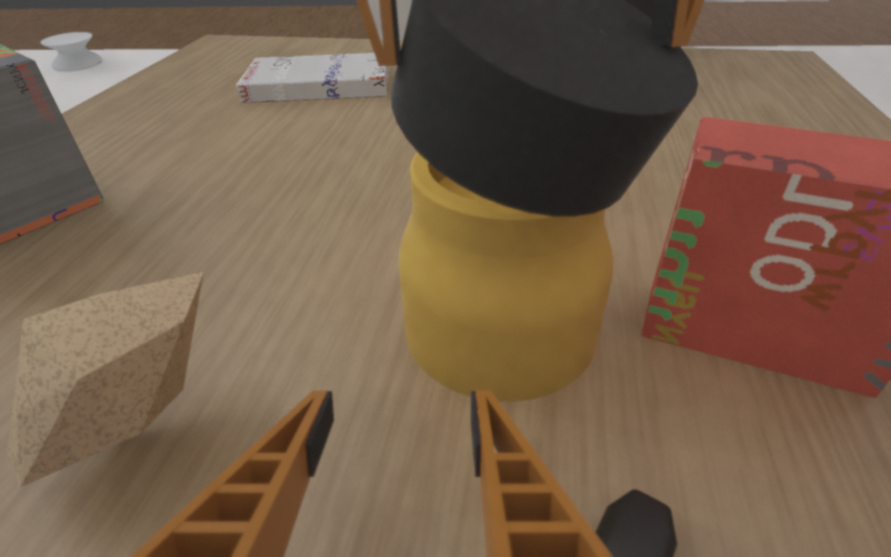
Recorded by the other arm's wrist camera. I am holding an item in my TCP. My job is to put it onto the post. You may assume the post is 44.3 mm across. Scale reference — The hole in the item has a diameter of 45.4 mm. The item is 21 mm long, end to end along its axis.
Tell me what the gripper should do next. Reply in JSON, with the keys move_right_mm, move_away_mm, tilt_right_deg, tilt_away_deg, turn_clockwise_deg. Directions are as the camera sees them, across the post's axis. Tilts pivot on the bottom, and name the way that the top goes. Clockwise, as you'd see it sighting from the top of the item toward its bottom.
{"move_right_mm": -0.7, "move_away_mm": 9.2, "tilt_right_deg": -19, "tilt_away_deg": 9, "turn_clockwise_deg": 0}
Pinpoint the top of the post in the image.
(509, 161)
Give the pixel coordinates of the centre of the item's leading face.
(515, 125)
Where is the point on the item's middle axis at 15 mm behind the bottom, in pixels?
(547, 54)
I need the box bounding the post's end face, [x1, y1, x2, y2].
[413, 122, 607, 213]
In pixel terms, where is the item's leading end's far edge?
(523, 66)
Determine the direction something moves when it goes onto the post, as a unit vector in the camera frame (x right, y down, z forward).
[0.02, 0.77, 0.63]
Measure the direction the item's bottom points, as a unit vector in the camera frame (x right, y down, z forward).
[-0.28, 0.61, 0.74]
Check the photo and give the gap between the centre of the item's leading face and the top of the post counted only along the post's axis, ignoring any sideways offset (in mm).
12.3 mm
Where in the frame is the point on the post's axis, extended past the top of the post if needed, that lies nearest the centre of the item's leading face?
(512, 107)
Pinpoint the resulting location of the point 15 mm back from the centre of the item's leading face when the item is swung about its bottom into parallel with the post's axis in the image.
(520, 44)
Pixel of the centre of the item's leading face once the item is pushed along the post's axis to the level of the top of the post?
(511, 182)
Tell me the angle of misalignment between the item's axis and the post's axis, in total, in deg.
21°
